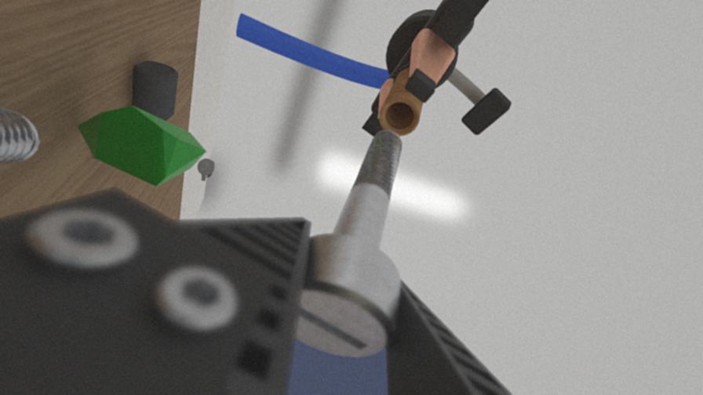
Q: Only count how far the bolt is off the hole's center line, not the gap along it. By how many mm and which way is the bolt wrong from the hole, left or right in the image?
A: 1 mm left

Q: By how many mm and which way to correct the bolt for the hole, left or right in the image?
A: 1 mm right

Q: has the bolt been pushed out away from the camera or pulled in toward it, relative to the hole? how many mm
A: pushed out away from the camera, 4 mm

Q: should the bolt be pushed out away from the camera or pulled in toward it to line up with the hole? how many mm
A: pulled in toward the camera, 4 mm

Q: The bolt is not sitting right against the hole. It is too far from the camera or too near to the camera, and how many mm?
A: Too far from the camera, by 4 mm.

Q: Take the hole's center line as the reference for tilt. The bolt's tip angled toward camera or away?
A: away
